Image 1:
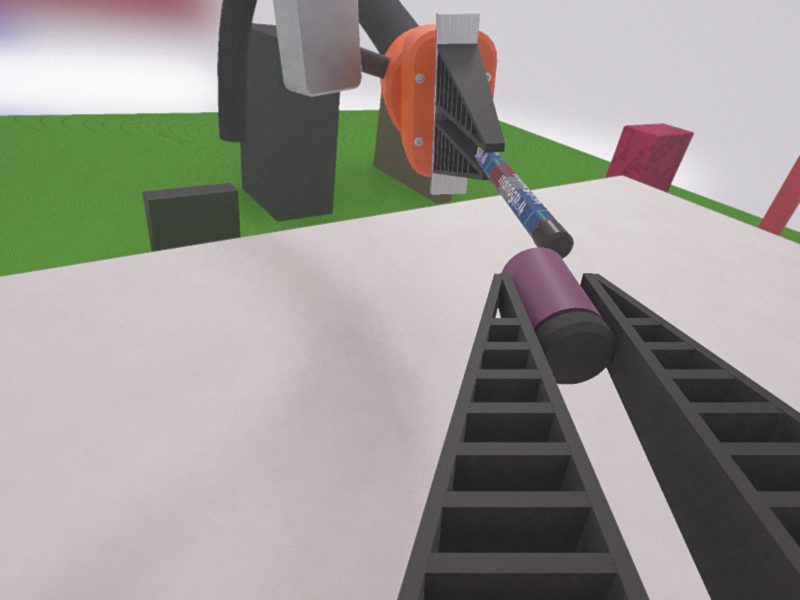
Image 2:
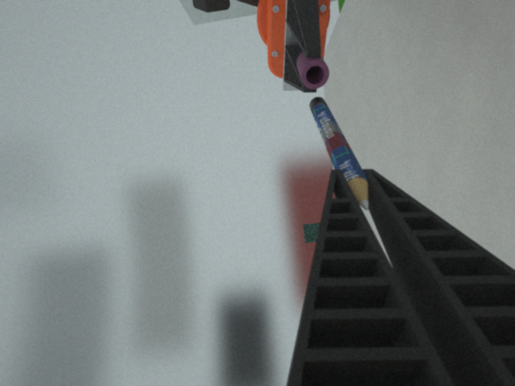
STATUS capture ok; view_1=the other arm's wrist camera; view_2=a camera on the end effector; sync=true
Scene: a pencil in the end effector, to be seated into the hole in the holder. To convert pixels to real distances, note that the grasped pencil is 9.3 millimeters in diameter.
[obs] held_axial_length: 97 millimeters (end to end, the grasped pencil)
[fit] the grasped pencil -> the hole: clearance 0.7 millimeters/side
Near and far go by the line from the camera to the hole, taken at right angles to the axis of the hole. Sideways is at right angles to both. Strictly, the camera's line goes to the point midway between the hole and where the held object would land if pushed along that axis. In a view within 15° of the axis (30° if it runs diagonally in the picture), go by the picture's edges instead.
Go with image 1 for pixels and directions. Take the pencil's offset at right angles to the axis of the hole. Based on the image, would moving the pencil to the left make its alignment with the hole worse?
No
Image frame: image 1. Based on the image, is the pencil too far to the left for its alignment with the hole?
No
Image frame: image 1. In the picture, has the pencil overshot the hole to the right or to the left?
It has overshot to the right.
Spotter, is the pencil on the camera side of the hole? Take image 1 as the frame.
No
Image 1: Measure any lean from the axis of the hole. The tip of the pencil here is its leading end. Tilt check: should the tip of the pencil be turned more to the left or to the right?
left
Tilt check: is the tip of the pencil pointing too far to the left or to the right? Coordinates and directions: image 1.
right
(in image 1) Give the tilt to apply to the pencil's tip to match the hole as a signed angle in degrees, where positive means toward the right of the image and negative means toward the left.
-2°
